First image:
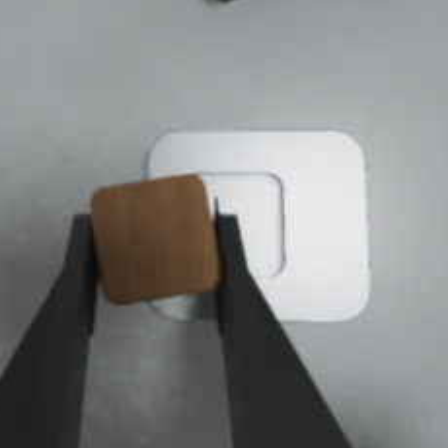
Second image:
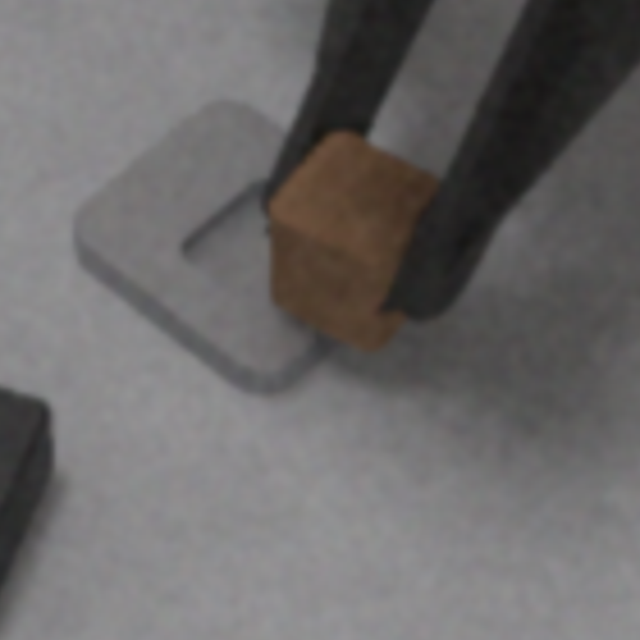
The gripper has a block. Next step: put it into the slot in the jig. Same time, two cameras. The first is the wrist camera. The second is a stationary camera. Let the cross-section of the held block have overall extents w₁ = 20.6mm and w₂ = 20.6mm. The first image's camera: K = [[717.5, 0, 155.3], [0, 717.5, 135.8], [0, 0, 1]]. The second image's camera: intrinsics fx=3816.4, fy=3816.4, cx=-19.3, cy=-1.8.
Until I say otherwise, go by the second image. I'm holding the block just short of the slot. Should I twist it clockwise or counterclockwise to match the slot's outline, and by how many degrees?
Clockwise, 9 degrees.
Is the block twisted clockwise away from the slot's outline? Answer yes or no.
No
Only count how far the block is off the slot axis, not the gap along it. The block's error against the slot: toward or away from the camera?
Toward
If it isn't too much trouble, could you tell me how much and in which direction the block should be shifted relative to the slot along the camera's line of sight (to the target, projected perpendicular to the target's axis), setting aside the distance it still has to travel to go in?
8.0 mm away from the camera
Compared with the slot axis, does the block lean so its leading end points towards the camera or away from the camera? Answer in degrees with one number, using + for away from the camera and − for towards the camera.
-3
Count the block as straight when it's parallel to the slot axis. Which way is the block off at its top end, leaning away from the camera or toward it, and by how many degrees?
Away from the camera, 3°
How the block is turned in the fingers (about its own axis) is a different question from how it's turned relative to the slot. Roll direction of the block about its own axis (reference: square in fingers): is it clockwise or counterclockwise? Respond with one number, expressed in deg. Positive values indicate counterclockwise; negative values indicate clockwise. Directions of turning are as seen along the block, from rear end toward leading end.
+9
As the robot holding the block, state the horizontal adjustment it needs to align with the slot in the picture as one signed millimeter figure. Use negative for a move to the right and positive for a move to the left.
+13.8 mm
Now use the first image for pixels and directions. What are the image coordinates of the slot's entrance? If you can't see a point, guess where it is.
(232, 224)
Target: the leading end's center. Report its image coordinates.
(155, 237)
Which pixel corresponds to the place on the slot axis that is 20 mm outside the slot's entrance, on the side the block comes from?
(238, 220)
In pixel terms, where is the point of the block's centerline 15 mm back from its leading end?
(155, 238)
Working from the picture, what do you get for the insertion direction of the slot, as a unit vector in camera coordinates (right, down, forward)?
[0.05, 0.15, 0.99]
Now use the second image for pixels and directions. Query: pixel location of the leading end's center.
(354, 288)
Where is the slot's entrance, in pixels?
(267, 247)
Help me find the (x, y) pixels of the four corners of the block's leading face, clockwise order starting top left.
(335, 221), (441, 274), (374, 356), (267, 301)
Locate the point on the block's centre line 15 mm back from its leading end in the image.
(355, 225)
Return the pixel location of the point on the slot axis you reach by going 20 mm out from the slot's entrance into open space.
(270, 169)
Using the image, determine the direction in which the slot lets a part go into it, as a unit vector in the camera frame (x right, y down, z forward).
[0.04, 0.65, 0.76]
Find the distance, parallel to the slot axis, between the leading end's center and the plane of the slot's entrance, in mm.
1.5 mm
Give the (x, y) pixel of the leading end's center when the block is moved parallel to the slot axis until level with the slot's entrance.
(354, 293)
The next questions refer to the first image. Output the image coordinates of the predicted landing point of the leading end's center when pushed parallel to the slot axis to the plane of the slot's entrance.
(155, 237)
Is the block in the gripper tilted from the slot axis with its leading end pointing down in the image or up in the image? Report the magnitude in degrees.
1 degree up
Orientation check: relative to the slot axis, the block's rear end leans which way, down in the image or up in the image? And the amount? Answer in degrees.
1 degree down
